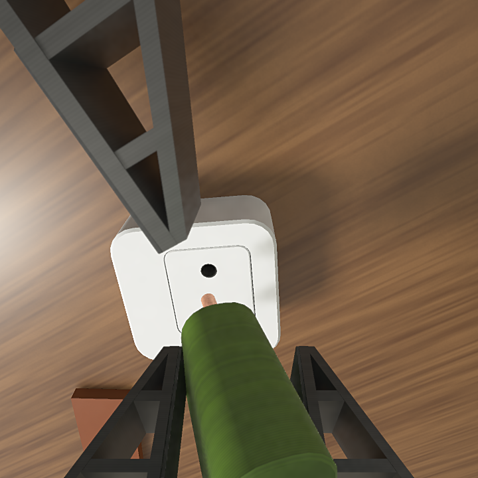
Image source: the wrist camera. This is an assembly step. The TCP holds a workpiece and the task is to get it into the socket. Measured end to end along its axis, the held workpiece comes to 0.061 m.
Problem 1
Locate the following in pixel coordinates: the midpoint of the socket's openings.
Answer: (212, 293)
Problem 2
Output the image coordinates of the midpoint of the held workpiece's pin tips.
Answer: (208, 323)
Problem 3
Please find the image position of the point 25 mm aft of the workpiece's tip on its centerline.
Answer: (228, 380)
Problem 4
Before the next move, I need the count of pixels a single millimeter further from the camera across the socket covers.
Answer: 2.3
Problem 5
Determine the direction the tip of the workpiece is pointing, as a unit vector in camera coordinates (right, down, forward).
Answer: [-0.28, -0.40, 0.88]
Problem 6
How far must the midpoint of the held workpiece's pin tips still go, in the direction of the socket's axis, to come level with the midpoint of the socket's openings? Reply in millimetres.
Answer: 16.9 mm
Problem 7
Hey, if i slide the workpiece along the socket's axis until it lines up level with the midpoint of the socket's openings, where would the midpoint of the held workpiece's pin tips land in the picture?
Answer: (212, 293)
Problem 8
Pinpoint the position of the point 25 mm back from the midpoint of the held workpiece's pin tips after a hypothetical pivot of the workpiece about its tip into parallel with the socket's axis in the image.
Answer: (201, 385)
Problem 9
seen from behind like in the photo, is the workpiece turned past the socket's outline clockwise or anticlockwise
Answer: clockwise
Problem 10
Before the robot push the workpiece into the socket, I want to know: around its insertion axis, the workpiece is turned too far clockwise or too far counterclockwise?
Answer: Too far clockwise
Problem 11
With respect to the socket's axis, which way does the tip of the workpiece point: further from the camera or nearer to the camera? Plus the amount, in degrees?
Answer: 4 degrees further
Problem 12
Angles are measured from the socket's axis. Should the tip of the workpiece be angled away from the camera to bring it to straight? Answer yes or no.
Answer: no
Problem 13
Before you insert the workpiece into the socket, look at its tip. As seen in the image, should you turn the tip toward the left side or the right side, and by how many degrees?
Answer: The right side, 16 degrees
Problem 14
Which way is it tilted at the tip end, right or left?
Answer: left
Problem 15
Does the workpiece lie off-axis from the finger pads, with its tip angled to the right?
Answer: No
